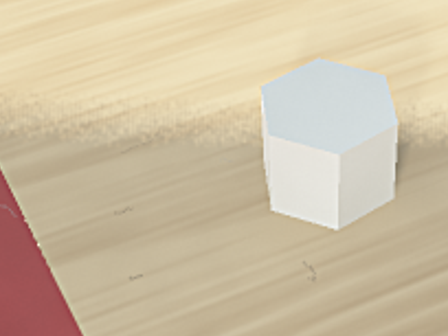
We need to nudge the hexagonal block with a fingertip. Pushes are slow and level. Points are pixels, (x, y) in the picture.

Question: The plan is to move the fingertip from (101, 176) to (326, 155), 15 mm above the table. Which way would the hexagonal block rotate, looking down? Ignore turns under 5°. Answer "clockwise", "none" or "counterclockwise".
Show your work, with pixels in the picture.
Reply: In the picture, it goes mostly right.
The center of mass is at (328, 143).
The push's line passes below the center of mass.
Pushing right, below the center of mass, turns it counterclockwise.
Answer: counterclockwise
